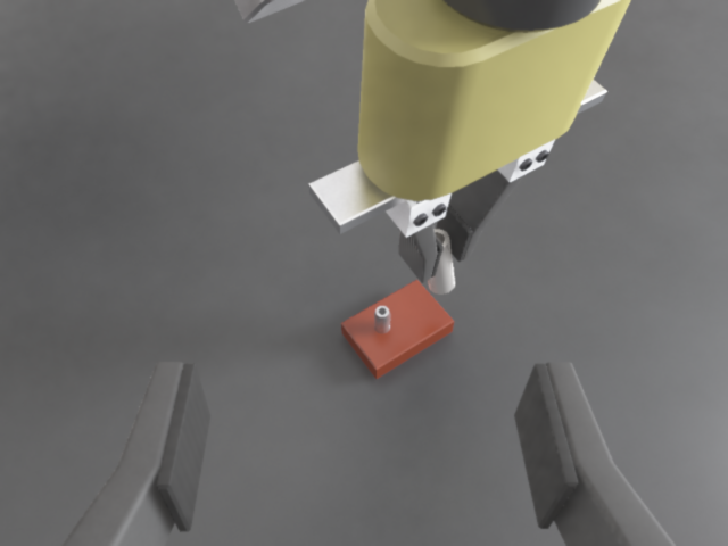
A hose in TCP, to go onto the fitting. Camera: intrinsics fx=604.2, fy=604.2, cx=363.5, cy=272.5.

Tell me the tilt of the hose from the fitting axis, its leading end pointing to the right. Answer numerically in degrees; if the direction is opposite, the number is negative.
+10
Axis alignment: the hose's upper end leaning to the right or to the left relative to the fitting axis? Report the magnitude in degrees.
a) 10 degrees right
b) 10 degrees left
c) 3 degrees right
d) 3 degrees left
b
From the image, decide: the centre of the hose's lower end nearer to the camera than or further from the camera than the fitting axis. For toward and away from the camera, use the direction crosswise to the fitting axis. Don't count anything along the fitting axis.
Further
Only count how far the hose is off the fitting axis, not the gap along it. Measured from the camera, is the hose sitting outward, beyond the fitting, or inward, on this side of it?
Outward
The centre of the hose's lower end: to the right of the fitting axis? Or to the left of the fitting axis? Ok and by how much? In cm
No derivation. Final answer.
2.75 cm right
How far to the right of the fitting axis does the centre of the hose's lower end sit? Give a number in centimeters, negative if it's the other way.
+2.75
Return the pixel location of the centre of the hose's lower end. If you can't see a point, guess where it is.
[441, 284]
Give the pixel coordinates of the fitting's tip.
[382, 311]
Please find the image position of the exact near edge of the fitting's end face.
[381, 317]
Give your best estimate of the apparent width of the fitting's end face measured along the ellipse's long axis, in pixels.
13
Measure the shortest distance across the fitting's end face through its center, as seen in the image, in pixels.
11
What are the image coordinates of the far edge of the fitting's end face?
[383, 305]
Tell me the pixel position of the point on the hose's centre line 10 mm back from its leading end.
[439, 271]
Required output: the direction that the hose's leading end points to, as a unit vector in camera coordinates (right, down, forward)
[0.19, 0.61, 0.77]
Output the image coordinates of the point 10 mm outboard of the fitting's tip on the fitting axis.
[382, 300]
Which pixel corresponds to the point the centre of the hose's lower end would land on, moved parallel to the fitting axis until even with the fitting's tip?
[439, 295]
